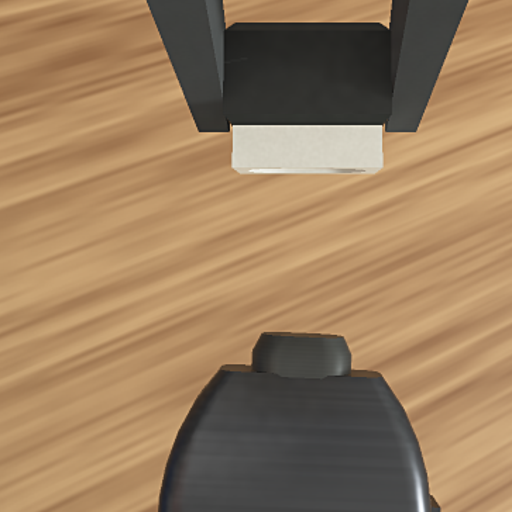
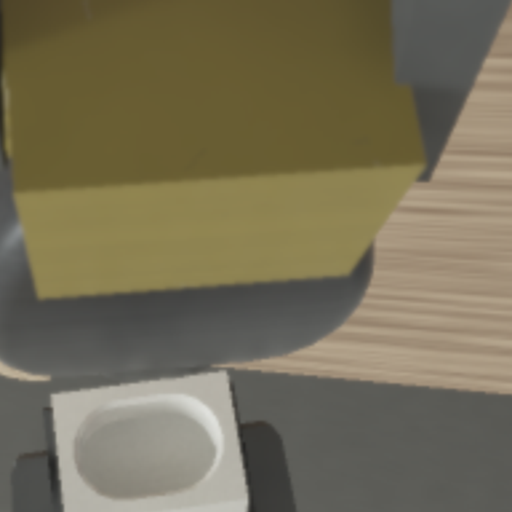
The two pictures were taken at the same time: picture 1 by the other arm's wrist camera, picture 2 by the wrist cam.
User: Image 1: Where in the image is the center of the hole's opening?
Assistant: [307, 170]
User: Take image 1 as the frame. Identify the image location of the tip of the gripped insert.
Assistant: [302, 334]
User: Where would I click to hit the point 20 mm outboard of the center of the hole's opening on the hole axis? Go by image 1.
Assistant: [307, 290]
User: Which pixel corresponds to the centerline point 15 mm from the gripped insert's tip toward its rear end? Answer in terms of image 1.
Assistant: [298, 427]
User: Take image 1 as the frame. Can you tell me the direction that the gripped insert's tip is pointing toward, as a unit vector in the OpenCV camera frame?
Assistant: [0.05, -0.98, 0.19]
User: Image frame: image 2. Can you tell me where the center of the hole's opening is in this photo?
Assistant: [148, 445]
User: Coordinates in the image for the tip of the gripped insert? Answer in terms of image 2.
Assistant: [151, 345]
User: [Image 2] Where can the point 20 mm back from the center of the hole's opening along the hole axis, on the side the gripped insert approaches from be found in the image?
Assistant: [148, 391]
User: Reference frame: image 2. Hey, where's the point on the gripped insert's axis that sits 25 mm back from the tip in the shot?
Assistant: [163, 264]
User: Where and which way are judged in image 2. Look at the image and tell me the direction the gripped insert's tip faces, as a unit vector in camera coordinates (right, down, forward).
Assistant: [-0.07, 0.52, 0.85]
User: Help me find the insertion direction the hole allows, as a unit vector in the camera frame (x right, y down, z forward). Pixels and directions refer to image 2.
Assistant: [-0.02, 0.55, 0.83]
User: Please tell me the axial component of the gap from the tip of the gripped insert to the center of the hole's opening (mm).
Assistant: 27.6 mm
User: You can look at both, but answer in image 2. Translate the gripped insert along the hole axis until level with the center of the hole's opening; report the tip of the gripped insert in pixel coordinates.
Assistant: [151, 424]
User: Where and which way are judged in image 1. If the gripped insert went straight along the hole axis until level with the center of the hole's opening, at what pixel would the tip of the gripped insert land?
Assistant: [303, 171]
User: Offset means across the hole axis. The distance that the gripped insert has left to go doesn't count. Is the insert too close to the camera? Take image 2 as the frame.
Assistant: No.
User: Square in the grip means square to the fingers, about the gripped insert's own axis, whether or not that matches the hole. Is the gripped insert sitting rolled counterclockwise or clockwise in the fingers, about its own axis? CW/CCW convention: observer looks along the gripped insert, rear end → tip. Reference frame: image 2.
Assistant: Counterclockwise
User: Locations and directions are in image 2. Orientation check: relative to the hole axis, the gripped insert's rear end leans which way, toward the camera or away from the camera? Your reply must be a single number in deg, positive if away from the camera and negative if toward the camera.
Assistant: -2
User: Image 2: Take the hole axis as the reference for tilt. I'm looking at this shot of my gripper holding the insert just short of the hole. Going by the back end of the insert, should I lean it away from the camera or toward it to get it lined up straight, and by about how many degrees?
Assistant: Away from the camera, 2°
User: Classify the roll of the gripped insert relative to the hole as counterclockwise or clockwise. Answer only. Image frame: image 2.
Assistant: Clockwise
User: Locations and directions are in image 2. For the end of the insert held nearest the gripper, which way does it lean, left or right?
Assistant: right
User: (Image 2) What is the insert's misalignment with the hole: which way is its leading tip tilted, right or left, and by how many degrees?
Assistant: Left, 3 degrees
